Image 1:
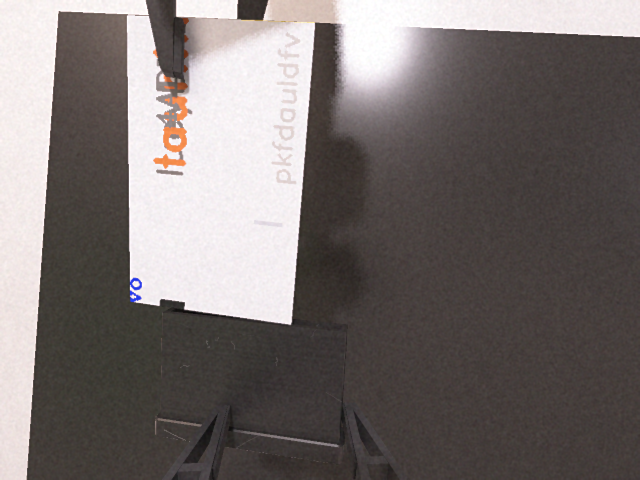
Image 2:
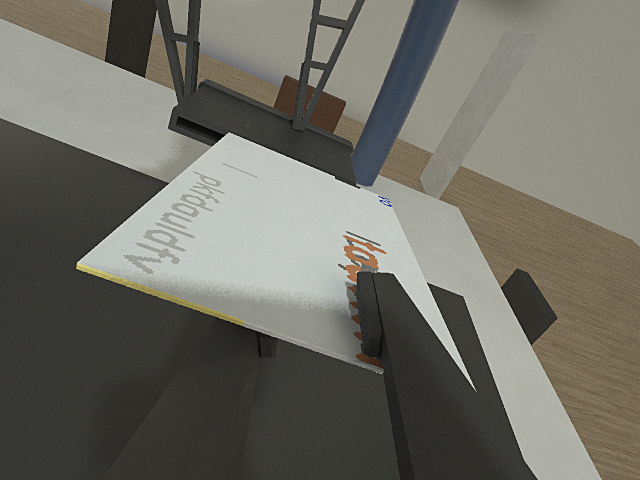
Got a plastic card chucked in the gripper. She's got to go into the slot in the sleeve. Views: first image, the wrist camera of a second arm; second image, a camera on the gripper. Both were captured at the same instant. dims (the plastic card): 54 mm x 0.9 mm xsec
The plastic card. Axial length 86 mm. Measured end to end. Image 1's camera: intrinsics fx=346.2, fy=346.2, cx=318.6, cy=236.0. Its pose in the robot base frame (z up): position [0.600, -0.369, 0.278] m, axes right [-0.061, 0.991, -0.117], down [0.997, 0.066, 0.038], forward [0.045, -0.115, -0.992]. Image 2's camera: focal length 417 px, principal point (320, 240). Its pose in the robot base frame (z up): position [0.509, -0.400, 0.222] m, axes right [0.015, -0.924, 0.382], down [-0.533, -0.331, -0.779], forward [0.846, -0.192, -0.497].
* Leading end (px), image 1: (208, 312)
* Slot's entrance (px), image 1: (254, 318)
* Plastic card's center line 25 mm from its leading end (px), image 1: (211, 236)
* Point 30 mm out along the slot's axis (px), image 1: (258, 225)
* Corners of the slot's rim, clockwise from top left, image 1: (170, 311), (175, 308), (341, 325), (340, 329)
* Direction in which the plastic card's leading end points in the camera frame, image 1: [-0.09, 0.98, 0.18]
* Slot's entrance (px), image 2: (265, 156)
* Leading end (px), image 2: (310, 168)
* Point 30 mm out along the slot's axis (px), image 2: (251, 196)
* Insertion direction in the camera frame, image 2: [0.00, -0.50, 0.87]
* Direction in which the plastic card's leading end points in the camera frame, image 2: [0.00, -0.41, 0.91]
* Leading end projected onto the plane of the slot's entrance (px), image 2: (310, 166)
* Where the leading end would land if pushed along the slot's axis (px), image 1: (208, 316)

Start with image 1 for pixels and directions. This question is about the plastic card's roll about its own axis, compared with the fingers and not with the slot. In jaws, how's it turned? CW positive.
+23°

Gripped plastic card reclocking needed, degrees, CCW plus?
+23°

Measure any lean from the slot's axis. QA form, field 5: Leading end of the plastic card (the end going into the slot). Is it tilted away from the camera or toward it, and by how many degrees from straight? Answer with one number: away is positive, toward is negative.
6°

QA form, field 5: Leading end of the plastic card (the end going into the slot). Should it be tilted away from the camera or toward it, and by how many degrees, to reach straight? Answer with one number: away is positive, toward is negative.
-6°

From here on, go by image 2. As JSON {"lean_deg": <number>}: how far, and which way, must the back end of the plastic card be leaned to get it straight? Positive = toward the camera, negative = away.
{"lean_deg": -5}
